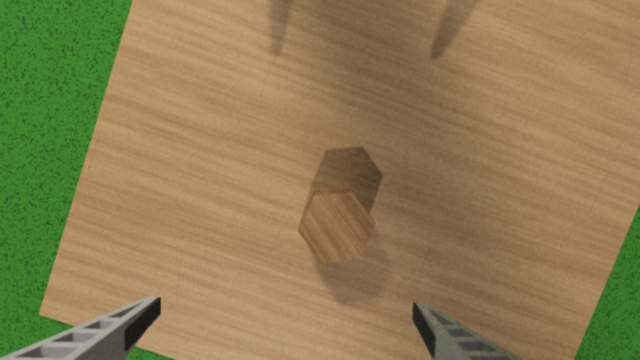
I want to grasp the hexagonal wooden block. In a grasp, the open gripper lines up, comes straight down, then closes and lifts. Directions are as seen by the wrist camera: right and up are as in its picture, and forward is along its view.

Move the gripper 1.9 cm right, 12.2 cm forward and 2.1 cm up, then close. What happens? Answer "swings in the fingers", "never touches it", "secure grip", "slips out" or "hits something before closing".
secure grip

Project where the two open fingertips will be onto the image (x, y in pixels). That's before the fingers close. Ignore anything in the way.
[261, 216] and [401, 219]

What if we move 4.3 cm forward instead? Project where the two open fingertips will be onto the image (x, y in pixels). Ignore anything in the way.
[196, 277] and [392, 282]

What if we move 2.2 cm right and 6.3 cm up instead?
[223, 128] and [474, 134]

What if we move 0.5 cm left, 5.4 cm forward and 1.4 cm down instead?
[192, 301] and [378, 305]

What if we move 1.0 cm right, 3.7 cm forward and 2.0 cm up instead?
[214, 234] and [416, 239]
